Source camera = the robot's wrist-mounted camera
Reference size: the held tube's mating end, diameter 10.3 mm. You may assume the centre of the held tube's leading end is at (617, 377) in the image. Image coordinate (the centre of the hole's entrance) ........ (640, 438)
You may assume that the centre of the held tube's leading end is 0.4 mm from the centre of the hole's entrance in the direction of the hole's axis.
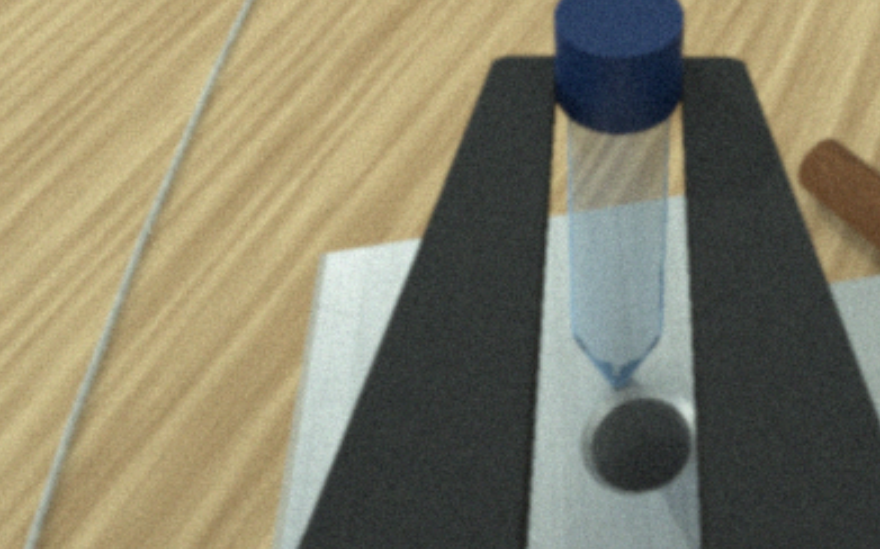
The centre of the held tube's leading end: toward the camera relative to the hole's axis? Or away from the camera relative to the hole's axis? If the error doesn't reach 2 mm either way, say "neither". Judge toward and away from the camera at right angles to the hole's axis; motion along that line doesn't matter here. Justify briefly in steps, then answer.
Bottom at (617, 377), hole at (640, 438)
Gap along the axis ≈ 0.4 mm
Pushed straight in, it lands at (617, 379)
Its miss has a component of 63.2 px away from the camera
Scale that way ≈ 7.73 px/mm
Offset = 63.2 / 7.73 = 8.2 mm
=> away
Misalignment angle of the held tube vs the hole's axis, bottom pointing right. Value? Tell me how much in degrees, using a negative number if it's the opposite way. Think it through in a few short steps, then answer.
Bottom at (617, 377)
50 mm back along its center line: (619, 41)
If it were straight, that would be at (529, 57)
The difference has a component of 91.3 px right
At about 10.51 px/mm, that's 91.3 / 10.51 = 8.7 mm
Its rear end leans asin(8.7 / 50) = 10° that way, so its bottom points left
=> -10
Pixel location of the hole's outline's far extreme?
(628, 395)
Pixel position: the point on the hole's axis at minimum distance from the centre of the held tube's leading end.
(639, 436)
